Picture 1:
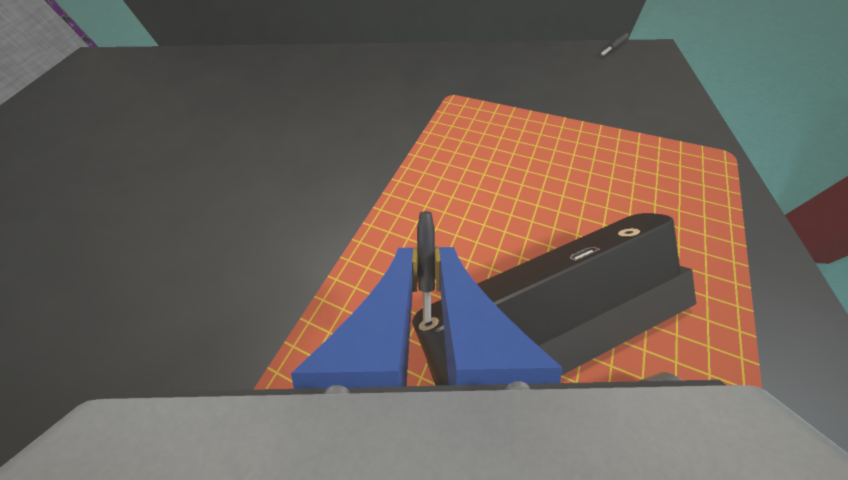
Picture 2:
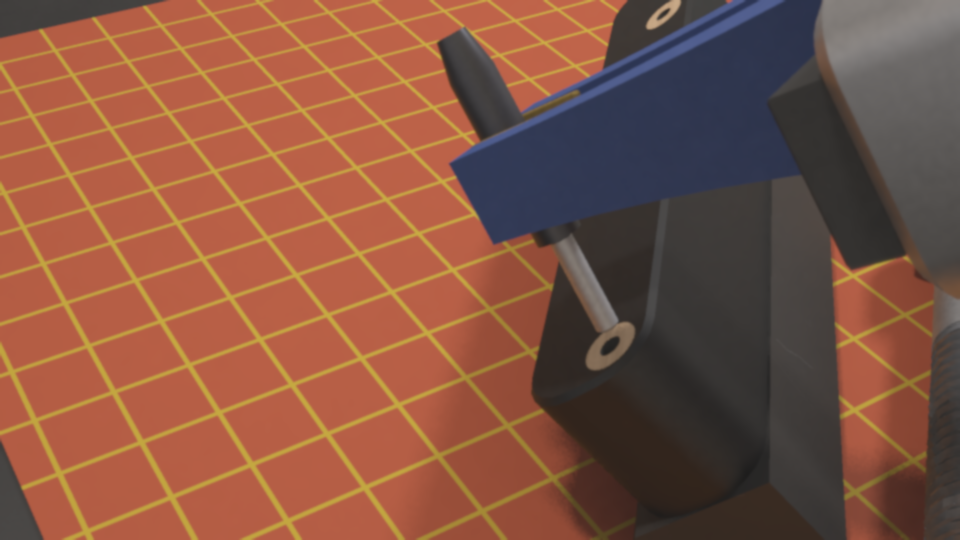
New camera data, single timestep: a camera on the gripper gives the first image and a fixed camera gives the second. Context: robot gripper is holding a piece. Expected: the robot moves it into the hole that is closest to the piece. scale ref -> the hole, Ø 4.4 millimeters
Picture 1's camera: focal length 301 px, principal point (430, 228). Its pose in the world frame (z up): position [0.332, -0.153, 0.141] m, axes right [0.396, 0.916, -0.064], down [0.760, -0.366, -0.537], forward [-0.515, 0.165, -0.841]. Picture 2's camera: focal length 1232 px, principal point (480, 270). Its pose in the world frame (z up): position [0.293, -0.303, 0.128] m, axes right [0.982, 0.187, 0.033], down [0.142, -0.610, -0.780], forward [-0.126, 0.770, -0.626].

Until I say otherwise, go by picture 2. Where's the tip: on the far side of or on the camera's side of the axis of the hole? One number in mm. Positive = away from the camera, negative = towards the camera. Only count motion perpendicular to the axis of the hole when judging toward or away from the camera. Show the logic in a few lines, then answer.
Picture 2: tip at (609, 328), hole at (610, 346)
Picture 1: tip at (427, 320), hole at (428, 323)
Let g be the gap along the axis, d the offset away from picture 2's camera, and s the offset to the right in picture 2
s ≈ 1.9 mm
In picture 2 it looks 2.2 mm out along the axis: 0.88 g + 0.47 d = 2.2
In picture 1 it looks -0.2 mm across the axis (right is positive): 0.82 d + 0.57 s = -0.2
Solving: g = 3.3 mm, d = -1.6 mm
=> -1.6
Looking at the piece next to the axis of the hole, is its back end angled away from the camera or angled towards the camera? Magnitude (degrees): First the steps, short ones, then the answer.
If it were straight, the piece would be seen about 63° from end-on
It's seen about 74° from end-on
Its back end leans 74 - 63 = 11° away from the camera, so its tip points towards the camera
=> 11° away
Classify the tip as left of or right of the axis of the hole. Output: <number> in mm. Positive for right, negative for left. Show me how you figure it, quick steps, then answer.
Tip at (609, 328), hole at (610, 346)
Gap along the axis ≈ 3.3 mm
Pushed straight in, it lands at (621, 341)
Its miss has a component of 11.4 px right
Scale that way ≈ 5.94 px/mm
Offset = 11.4 / 5.94 = 1.9 mm
=> 1.9
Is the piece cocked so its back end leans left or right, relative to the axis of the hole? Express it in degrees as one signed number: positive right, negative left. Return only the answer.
15
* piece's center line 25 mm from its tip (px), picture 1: (426, 274)
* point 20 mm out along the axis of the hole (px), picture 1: (415, 289)
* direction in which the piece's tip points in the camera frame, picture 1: [0.01, 0.95, 0.31]
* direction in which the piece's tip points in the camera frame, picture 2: [0.48, 0.86, 0.19]
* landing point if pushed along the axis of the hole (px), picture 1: (429, 326)
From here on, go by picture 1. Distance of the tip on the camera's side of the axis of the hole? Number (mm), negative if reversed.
2.4
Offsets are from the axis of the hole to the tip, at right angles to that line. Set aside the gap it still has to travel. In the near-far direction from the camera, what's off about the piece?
It's too near the camera.
